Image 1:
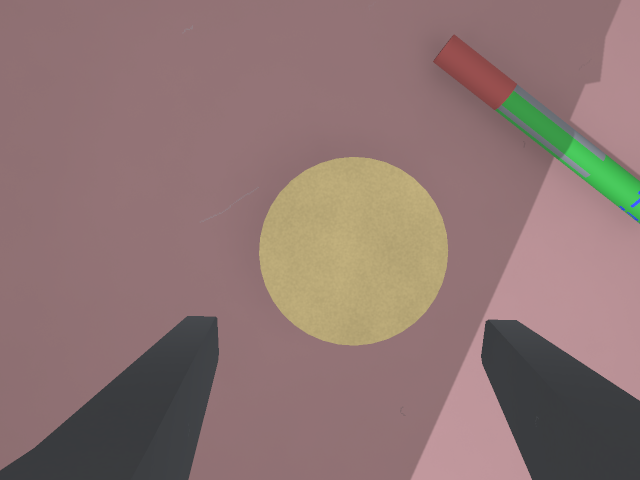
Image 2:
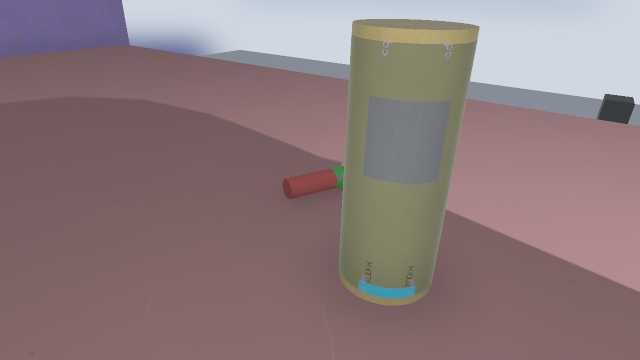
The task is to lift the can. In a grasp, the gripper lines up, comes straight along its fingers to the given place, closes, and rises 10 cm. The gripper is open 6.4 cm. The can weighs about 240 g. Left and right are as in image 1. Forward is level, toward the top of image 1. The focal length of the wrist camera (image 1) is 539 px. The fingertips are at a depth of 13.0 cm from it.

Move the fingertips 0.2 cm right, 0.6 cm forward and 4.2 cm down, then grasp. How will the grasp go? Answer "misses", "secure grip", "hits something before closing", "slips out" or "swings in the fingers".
secure grip

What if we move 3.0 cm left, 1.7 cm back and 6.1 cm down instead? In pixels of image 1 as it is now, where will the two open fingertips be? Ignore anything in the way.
(164, 340) and (345, 342)

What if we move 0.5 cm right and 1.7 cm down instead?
(247, 320) and (482, 323)

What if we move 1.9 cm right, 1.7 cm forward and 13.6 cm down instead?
(305, 233) and (435, 235)

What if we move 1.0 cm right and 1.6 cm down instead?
(266, 321) and (502, 324)

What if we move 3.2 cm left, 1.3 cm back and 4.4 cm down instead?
(144, 341) and (342, 343)

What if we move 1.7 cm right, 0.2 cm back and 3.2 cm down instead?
(294, 315) and (506, 318)

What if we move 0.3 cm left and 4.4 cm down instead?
(233, 302) and (432, 305)
